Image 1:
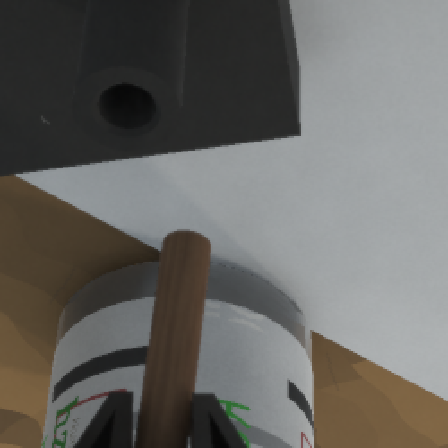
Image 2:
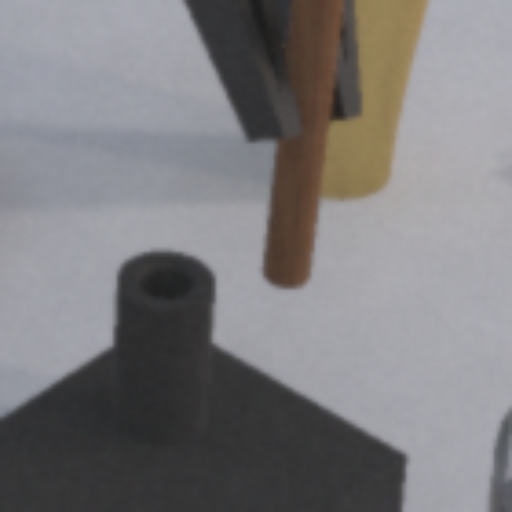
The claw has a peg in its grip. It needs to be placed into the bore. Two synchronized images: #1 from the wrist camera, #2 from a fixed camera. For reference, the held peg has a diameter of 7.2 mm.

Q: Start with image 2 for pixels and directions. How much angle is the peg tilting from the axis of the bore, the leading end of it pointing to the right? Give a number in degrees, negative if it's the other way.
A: -1
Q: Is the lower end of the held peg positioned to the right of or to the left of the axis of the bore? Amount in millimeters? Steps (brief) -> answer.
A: Leading end at (286, 272), bore at (166, 280)
Gap along the axis ≈ 8.8 mm
Pushed straight in, it lands at (282, 320)
Its miss has a component of 118.8 px to the right
Scale that way ≈ 6.7 px/mm
Offset = 118.8 / 6.7 = 17.7 mm
Answer: 17.7 mm right
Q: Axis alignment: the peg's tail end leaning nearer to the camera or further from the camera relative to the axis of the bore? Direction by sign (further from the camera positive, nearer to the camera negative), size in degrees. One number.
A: -7
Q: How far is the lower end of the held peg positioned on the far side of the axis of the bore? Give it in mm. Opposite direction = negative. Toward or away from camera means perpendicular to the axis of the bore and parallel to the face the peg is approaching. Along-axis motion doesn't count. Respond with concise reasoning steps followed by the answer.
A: Image 2: leading end at (286, 272), bore at (166, 280)
Image 1: leading end at (187, 244), bore at (126, 110)
Let g be the gap along the axis, d the offset away from image 2's camera, and s the offset to the right in image 2
s ≈ 17.7 mm
In image 2 it looks 2.5 mm out along the axis: 0.81 g + 0.59 d - 0.01 s = 2.5
In image 1 it looks 17.6 mm out along the axis: 0.67 g - 0.62 d + 0.4 s = 17.6
Solving: g = 8.8 mm, d = -7.5 mm
Answer: -7.5
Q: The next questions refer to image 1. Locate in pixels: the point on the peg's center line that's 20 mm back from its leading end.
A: (171, 364)
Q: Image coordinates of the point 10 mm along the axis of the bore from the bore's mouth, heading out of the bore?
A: (120, 163)
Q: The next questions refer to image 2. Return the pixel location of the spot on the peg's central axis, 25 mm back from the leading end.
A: (301, 145)
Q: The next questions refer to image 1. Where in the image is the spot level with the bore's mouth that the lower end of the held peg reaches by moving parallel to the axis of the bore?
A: (189, 200)
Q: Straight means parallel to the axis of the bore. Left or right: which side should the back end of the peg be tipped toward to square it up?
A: Right
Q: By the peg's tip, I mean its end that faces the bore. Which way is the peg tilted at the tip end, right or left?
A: Right
